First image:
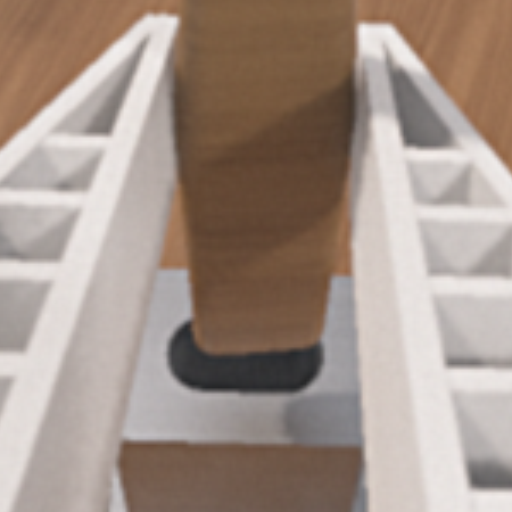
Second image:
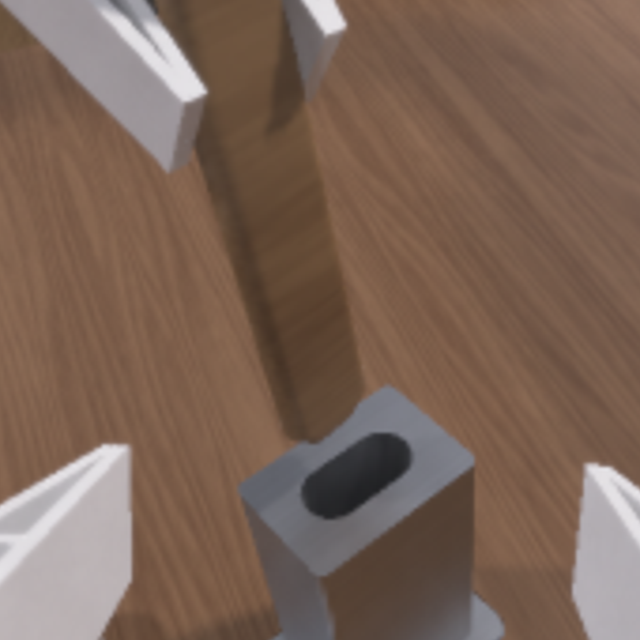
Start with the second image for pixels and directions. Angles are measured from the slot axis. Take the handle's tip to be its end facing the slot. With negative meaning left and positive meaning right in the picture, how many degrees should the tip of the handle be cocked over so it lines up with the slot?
-3°

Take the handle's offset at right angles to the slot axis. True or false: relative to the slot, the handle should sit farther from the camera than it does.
False

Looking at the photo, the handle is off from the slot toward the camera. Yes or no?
No

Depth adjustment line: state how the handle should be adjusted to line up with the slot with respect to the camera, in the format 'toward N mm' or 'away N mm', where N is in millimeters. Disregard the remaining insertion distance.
toward 1.8 mm

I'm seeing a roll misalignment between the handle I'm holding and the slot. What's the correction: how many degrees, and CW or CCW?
7° CW

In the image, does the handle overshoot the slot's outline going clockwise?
No.

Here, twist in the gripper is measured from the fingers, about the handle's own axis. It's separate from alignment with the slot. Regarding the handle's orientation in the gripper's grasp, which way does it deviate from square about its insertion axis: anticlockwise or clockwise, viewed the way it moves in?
Anticlockwise

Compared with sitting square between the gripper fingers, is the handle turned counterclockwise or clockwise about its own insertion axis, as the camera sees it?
Counterclockwise

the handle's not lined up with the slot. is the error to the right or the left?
to the left

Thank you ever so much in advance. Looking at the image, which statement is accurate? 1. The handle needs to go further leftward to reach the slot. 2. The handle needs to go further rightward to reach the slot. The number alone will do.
2

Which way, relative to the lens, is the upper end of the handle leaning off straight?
Away from the lens
